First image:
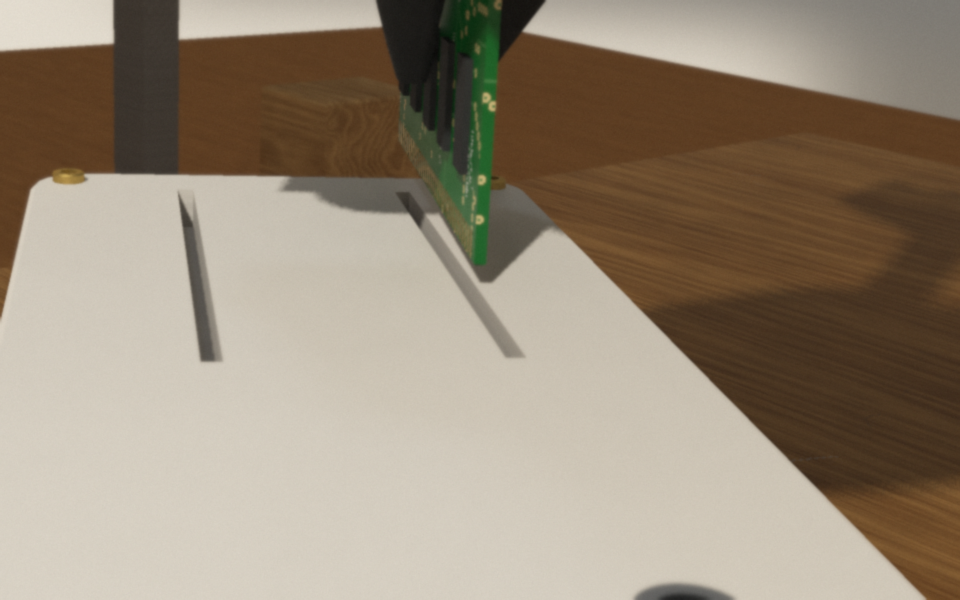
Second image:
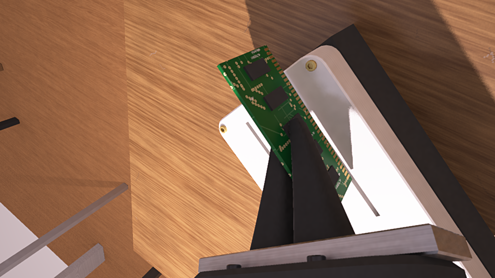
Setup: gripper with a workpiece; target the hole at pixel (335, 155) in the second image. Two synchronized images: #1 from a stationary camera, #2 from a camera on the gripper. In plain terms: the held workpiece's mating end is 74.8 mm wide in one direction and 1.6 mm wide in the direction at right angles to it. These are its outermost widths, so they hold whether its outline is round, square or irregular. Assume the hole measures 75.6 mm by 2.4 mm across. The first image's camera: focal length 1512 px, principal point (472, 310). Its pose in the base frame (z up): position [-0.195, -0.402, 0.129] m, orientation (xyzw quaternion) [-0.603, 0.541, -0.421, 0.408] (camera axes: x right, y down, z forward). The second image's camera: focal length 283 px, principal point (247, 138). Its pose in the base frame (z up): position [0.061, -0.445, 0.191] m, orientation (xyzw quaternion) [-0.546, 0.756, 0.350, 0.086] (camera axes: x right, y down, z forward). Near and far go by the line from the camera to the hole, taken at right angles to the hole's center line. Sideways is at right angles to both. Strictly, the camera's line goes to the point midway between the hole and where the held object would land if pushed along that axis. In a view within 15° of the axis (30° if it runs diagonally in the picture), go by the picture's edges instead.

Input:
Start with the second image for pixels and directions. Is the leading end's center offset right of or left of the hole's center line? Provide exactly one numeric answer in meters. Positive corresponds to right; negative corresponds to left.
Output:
-0.0213

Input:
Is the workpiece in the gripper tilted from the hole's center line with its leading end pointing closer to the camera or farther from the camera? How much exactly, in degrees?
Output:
0.6 degrees closer

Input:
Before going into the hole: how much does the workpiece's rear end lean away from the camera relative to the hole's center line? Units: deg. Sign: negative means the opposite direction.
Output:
0.6

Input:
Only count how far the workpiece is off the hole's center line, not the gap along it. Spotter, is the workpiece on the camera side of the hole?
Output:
Yes

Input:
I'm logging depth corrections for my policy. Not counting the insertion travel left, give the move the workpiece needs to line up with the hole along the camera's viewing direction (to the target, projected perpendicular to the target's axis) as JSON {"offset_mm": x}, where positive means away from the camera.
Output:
{"offset_mm": 12.2}

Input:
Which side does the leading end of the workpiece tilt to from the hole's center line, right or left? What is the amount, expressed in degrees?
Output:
0.5 degrees right

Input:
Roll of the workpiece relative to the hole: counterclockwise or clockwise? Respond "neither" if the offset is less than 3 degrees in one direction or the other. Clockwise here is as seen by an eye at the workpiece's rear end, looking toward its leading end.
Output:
neither

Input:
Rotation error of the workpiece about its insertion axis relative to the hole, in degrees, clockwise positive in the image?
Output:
+2.3
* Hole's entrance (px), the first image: (449, 260)
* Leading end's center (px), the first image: (435, 194)
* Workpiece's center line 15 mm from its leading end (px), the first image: (440, 95)
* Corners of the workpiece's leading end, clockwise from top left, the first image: (399, 143), (408, 143), (483, 262), (471, 262)
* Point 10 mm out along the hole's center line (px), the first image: (454, 189)
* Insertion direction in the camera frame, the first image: [-0.07, 0.95, 0.31]
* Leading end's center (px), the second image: (309, 114)
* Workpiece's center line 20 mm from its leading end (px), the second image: (291, 132)
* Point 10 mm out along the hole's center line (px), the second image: (329, 165)
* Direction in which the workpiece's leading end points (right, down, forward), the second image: [0.52, -0.44, 0.73]
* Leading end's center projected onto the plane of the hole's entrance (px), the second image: (311, 111)
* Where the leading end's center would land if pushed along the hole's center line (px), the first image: (434, 214)

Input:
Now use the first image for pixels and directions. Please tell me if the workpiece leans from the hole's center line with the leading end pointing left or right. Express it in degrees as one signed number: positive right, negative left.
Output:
0.8
